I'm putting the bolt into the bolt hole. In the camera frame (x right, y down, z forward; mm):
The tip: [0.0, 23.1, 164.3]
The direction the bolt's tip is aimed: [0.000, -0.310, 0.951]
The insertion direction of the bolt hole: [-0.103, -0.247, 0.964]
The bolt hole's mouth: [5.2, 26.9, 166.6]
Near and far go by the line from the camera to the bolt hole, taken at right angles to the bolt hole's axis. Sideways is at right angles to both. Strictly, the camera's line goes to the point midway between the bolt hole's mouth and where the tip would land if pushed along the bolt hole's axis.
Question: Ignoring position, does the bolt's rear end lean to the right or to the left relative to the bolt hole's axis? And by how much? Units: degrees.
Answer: Left, 7°
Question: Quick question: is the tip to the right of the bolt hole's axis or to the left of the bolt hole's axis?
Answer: Left
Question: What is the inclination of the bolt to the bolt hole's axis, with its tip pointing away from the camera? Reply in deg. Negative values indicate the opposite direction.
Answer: -2
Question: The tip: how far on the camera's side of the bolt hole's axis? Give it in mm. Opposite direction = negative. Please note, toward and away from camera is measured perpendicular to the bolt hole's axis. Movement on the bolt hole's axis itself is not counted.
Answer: 6
